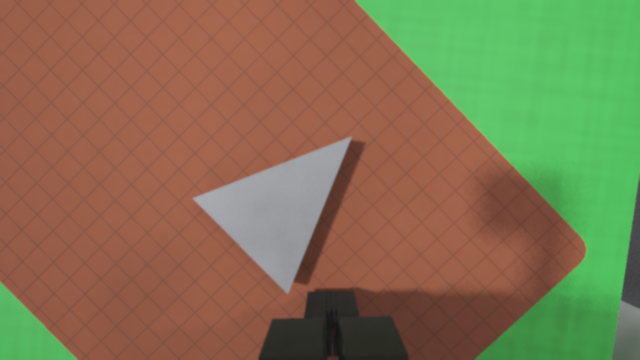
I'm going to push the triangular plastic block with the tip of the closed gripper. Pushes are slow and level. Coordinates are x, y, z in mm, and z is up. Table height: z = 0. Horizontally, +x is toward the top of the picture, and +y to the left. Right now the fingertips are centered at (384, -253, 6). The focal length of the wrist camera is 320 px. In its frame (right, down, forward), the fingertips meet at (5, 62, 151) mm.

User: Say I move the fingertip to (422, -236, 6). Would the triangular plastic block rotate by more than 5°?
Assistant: Yes.
